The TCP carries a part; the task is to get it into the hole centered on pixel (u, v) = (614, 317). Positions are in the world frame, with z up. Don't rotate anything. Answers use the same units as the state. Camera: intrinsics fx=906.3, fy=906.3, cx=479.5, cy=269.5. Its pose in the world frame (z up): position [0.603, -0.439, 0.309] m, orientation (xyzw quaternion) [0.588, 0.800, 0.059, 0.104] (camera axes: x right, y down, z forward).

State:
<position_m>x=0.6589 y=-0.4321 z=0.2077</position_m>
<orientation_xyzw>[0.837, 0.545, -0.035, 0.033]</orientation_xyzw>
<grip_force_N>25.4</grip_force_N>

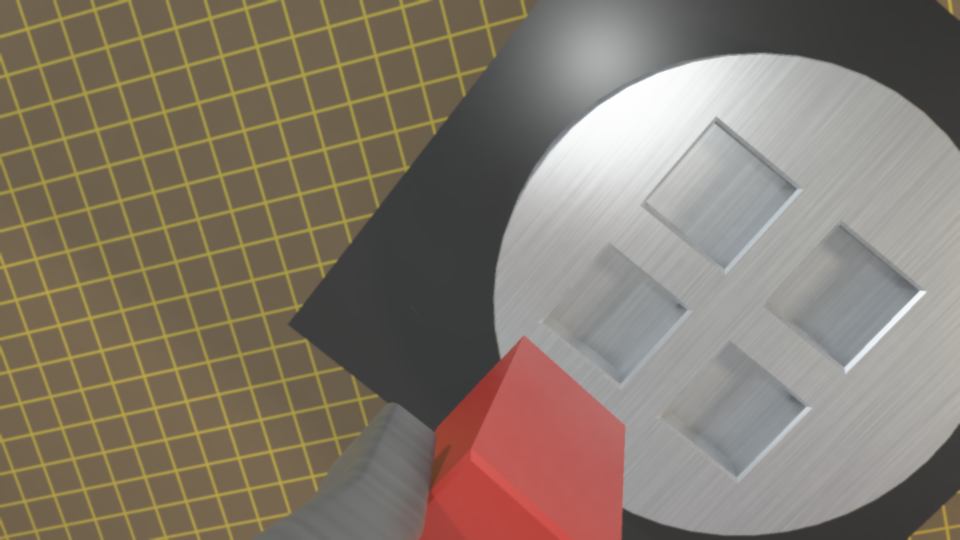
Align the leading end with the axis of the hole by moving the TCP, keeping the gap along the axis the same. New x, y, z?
x=0.6537 y=-0.4172 z=0.2077
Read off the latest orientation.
[0.837, 0.545, -0.035, 0.033]
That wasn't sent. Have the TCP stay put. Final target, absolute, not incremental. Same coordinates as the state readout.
x=0.6589 y=-0.4321 z=0.2077
